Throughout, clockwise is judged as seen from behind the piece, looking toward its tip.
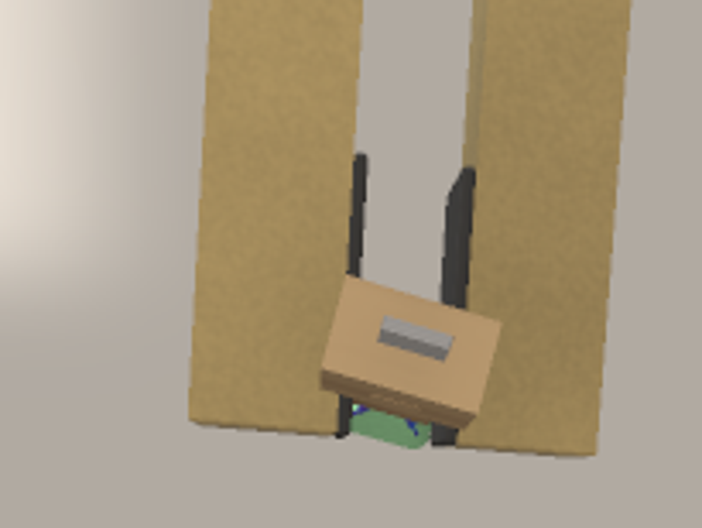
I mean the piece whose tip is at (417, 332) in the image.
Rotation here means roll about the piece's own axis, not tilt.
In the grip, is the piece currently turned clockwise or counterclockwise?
Counterclockwise

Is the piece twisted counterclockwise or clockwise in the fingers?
Counterclockwise

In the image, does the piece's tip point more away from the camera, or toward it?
Toward
